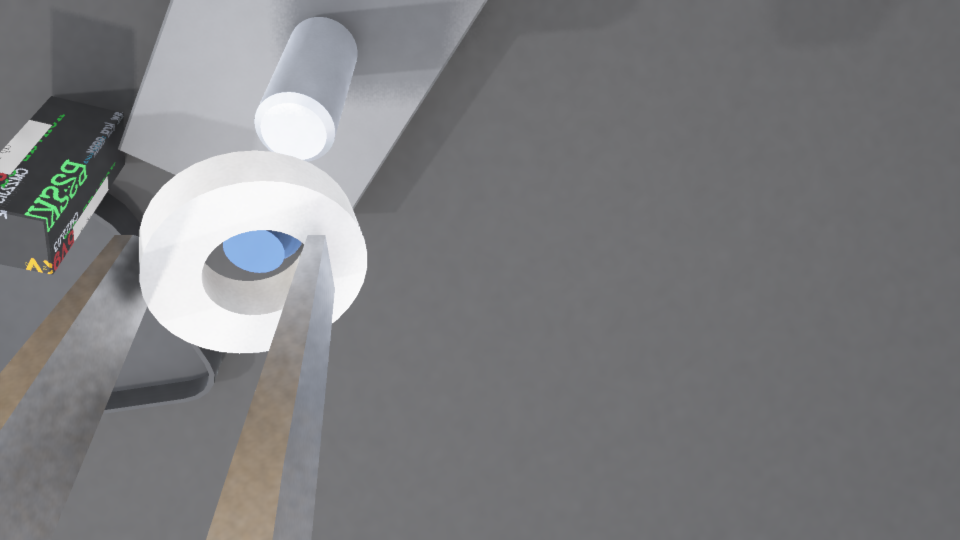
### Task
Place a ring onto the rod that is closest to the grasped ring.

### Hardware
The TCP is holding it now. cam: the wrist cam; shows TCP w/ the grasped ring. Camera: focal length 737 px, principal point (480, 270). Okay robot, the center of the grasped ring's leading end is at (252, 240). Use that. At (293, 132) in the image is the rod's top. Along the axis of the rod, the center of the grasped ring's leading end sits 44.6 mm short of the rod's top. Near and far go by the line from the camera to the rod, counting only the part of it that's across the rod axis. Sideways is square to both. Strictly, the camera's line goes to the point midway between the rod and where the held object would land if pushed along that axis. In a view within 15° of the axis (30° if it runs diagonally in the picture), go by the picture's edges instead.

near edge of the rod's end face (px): (303, 106)
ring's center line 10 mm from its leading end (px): (258, 269)
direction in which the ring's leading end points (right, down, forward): [-0.34, -0.62, 0.71]
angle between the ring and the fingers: 20 degrees
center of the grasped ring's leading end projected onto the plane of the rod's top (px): (292, 132)
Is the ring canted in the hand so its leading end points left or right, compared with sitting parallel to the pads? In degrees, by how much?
left, 20 degrees
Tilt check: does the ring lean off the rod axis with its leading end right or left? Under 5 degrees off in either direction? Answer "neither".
left
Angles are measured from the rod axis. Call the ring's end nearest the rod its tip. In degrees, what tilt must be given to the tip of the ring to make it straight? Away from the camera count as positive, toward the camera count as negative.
-9°
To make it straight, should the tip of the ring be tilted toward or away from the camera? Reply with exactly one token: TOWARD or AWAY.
TOWARD
